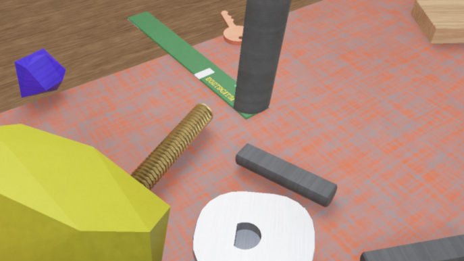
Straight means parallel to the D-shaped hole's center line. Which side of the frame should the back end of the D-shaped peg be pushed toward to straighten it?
Left
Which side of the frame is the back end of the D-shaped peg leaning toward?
Right
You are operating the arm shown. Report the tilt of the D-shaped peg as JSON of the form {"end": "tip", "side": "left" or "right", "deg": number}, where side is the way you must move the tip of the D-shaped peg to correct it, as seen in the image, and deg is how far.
{"end": "tip", "side": "right", "deg": 6}
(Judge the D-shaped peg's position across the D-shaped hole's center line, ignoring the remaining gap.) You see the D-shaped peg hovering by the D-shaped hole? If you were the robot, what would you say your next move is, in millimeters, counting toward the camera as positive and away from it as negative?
+1 mm
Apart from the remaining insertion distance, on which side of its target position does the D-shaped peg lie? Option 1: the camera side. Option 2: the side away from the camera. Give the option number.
2
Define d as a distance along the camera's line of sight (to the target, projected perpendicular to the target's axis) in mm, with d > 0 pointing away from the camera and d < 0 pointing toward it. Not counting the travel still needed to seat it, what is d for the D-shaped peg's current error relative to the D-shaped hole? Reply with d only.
1
